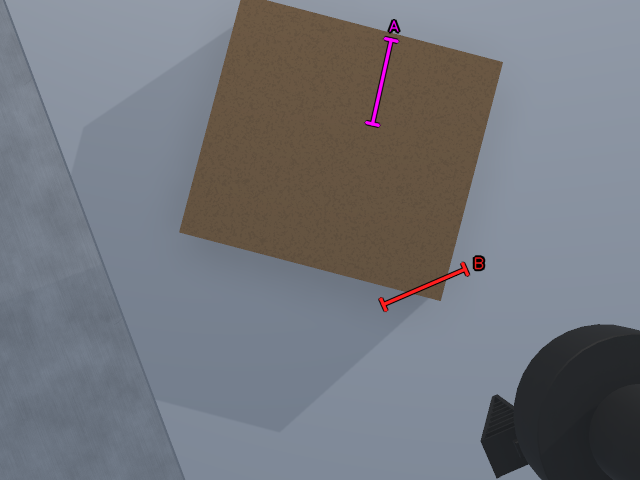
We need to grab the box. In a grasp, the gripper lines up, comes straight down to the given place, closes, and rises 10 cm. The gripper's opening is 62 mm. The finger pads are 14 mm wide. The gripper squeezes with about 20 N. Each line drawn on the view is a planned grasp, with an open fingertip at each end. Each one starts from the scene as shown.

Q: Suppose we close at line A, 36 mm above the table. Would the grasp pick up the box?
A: No.

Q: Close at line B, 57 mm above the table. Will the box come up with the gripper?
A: No.
